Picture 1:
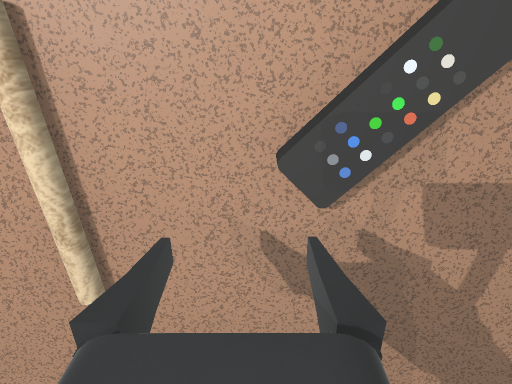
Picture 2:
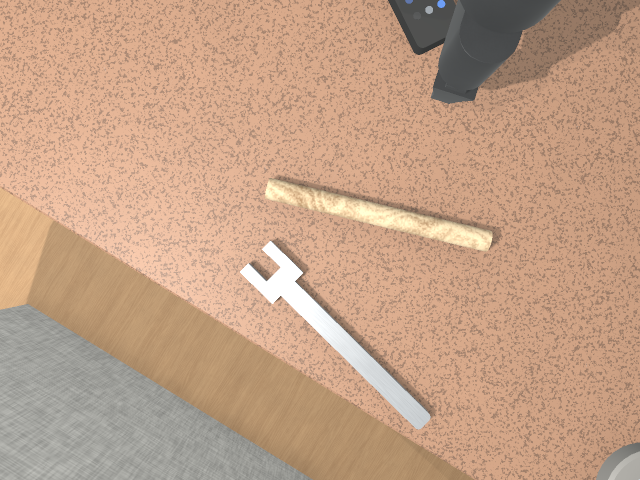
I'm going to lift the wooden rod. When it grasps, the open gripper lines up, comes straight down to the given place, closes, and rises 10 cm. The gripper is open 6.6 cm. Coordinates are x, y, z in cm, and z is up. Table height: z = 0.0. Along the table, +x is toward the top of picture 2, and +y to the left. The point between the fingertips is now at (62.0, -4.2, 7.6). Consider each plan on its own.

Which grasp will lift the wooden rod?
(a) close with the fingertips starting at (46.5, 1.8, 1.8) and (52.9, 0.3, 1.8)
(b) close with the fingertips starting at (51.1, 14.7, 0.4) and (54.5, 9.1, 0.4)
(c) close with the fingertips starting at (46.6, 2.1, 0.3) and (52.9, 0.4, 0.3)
(c)
